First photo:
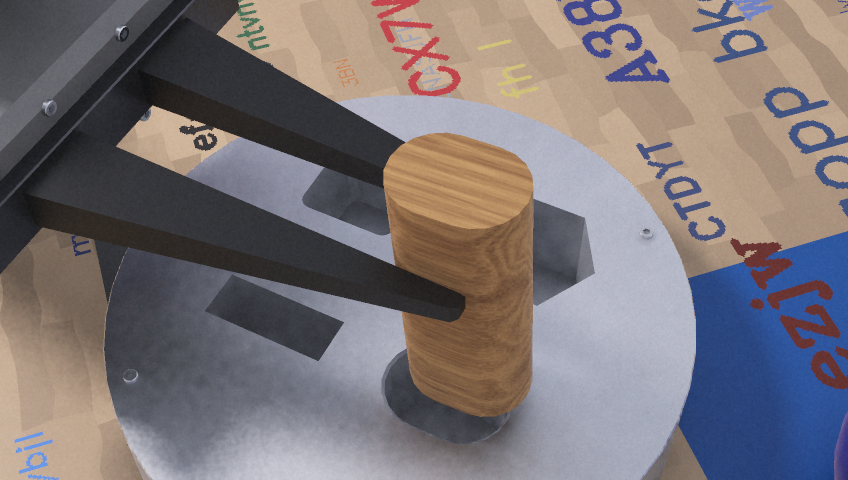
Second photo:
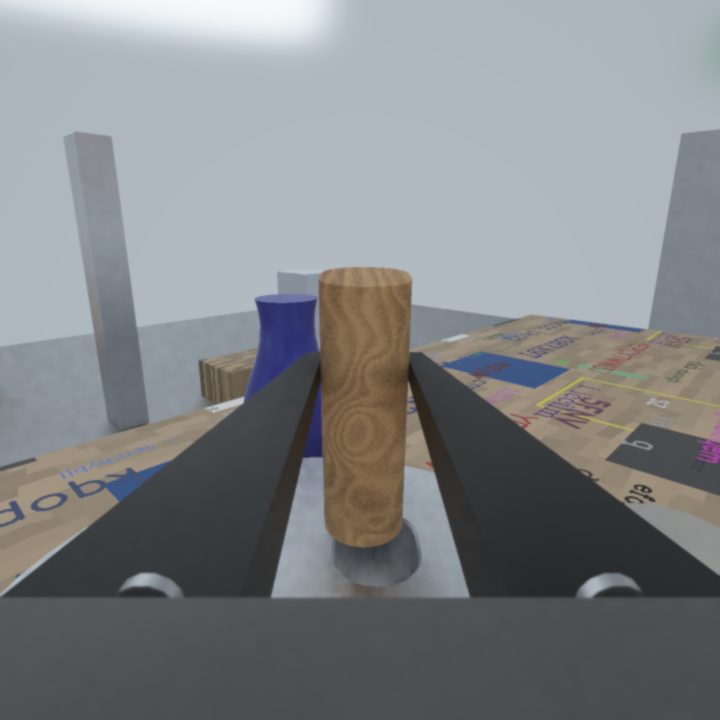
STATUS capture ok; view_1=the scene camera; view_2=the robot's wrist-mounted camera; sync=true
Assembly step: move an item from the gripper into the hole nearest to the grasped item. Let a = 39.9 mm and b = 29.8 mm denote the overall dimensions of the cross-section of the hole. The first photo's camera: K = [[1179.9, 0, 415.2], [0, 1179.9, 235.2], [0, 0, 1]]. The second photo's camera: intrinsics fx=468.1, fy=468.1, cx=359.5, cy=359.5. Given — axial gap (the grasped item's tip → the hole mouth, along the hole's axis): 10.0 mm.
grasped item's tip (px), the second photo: (363, 510)
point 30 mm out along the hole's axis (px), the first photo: (447, 338)
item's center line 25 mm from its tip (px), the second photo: (363, 451)
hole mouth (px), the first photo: (446, 391)
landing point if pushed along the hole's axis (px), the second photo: (363, 534)
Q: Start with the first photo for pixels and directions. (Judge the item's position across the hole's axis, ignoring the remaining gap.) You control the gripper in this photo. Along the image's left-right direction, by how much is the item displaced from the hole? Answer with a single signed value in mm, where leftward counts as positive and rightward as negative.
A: -7 mm
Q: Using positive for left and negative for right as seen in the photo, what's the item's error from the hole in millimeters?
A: -7 mm
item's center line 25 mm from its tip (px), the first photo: (467, 322)
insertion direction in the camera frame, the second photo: [0.00, 0.96, 0.27]
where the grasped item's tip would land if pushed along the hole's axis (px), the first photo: (470, 387)
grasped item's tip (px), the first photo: (470, 370)
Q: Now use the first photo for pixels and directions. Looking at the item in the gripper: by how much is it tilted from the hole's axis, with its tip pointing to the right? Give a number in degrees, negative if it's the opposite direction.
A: 3
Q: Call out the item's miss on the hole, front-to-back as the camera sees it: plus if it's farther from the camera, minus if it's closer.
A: +2 mm
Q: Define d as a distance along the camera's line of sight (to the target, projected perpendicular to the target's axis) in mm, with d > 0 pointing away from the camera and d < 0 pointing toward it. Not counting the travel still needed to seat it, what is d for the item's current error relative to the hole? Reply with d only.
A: 2
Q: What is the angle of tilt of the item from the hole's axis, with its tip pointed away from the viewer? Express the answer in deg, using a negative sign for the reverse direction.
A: -1
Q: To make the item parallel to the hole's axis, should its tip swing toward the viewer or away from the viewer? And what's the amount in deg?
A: 1 degree away
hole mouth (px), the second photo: (375, 544)
